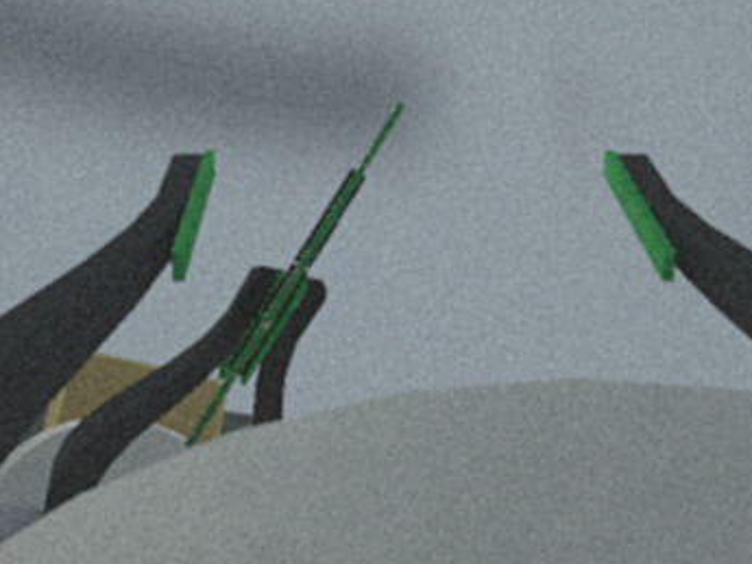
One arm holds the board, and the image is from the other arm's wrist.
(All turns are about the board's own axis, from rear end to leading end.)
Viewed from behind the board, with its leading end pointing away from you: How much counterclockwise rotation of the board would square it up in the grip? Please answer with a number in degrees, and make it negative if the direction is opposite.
-23.1
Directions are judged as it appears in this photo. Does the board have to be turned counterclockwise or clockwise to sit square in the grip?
counterclockwise
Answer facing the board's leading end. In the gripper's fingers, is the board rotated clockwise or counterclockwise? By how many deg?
clockwise, 23.1 degrees
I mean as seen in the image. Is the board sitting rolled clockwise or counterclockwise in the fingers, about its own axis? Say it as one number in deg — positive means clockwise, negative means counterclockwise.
23.1
